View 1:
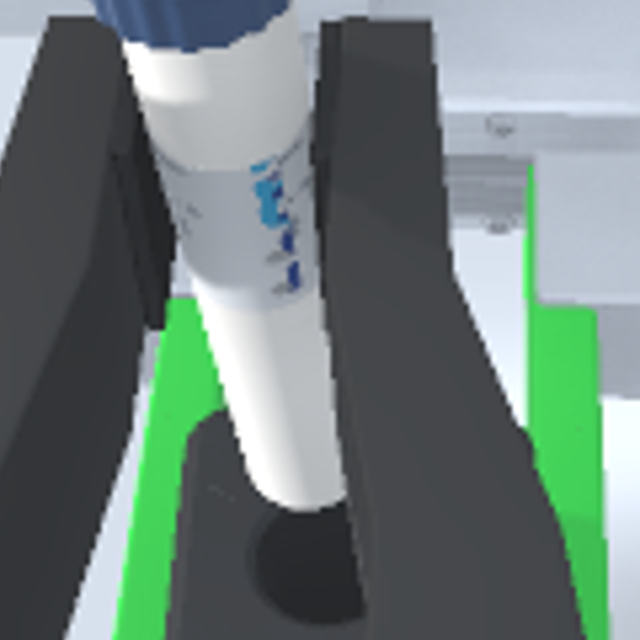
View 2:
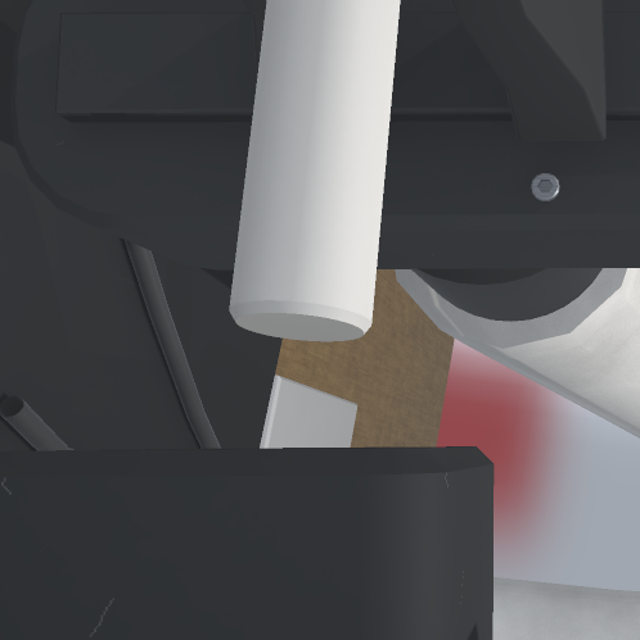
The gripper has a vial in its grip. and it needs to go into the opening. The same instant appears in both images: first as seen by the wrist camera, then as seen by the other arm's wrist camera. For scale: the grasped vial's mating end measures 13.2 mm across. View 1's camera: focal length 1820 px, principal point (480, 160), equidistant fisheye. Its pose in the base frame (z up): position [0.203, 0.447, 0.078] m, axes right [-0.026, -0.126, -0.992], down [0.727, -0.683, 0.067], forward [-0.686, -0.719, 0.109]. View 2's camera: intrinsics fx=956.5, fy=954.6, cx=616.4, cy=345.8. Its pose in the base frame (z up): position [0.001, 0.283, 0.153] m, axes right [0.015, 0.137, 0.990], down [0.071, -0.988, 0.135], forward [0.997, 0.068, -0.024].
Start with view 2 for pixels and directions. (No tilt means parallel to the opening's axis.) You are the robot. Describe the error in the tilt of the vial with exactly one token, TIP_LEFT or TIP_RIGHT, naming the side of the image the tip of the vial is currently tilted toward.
TIP_LEFT
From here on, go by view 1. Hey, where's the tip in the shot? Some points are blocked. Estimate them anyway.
(308, 458)
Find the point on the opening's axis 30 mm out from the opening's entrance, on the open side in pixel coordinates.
(311, 407)
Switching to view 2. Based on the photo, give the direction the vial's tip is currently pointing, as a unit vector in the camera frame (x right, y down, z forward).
[-0.03, 0.98, -0.21]
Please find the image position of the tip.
(300, 328)
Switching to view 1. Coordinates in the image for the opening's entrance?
(327, 555)
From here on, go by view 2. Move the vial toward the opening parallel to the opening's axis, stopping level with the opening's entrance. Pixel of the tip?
(297, 448)
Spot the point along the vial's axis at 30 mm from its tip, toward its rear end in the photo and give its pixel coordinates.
(330, 47)
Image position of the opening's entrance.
(299, 448)
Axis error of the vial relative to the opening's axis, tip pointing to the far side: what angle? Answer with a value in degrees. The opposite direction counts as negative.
-5.6
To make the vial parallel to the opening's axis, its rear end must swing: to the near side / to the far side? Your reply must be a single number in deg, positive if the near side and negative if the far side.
5.6
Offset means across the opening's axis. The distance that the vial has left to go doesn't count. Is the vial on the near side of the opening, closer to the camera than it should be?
Yes
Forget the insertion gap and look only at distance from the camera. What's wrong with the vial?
Too close to the camera.
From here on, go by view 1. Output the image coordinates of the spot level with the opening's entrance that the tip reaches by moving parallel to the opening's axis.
(314, 512)
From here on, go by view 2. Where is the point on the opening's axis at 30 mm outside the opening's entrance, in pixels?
(306, 161)
